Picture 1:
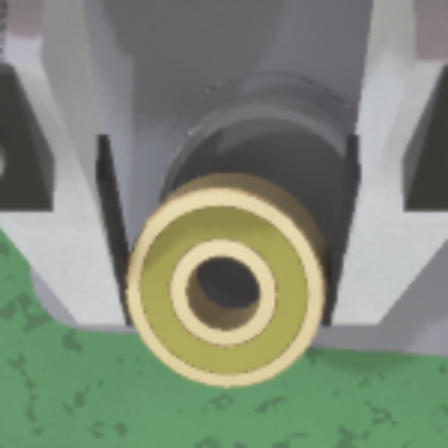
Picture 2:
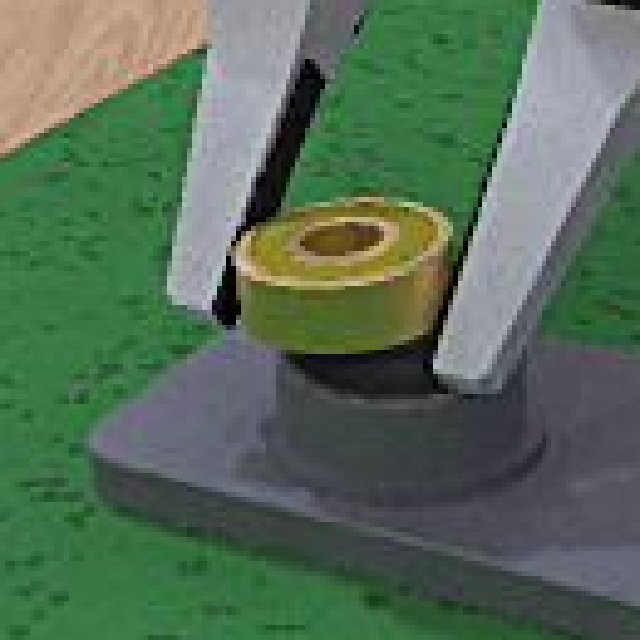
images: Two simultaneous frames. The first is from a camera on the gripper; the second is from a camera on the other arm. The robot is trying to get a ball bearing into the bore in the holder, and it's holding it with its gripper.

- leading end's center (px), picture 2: (350, 304)
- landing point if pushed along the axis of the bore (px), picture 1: (235, 260)
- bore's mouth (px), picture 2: (399, 346)
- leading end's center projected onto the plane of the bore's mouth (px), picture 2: (352, 357)
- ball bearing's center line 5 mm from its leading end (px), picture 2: (345, 259)
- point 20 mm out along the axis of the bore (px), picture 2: (394, 164)
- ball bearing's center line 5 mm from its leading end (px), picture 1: (226, 287)
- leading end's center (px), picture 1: (232, 273)
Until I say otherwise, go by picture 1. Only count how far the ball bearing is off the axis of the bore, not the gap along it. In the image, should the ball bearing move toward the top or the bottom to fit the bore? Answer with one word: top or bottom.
top
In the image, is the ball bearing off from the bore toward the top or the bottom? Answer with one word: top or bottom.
bottom
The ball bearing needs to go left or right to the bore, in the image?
Right
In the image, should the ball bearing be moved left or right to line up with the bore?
Right
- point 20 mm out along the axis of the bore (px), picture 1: (255, 269)
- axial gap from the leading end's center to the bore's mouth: 5.9 mm
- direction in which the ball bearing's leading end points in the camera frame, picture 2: [0.14, 0.95, 0.29]
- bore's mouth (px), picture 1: (263, 223)
